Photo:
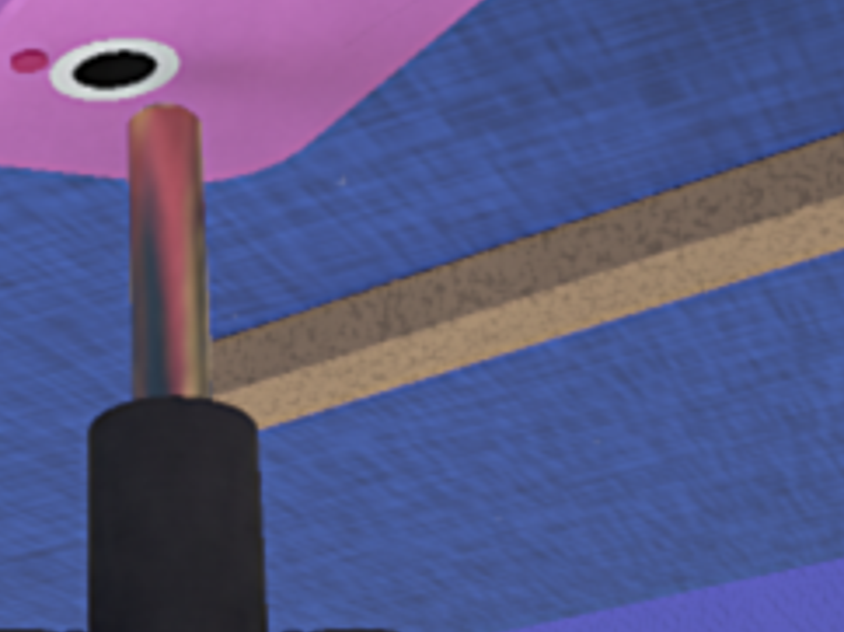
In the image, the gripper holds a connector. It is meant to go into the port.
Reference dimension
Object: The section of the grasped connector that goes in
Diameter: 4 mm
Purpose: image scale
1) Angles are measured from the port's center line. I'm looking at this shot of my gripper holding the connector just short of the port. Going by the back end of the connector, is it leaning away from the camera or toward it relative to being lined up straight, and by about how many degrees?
Toward the camera, 6.8°

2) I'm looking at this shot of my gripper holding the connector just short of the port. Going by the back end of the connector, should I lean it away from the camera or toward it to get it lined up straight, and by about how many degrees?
Away from the camera, 6.8°

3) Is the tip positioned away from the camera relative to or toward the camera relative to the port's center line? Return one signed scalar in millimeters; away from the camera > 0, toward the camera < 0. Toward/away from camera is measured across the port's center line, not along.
0.8

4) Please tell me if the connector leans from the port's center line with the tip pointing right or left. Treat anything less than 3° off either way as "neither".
right

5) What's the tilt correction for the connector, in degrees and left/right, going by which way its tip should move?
5.8° left

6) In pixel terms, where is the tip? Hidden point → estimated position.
(164, 116)

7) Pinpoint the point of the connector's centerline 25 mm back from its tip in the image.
(176, 574)

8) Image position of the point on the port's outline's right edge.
(157, 63)

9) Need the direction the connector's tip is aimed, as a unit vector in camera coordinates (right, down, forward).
[0.00, -0.77, 0.64]

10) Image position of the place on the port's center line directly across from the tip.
(120, 115)

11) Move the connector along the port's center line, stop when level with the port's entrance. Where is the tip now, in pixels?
(157, 70)

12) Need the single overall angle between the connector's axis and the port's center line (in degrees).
8.9°
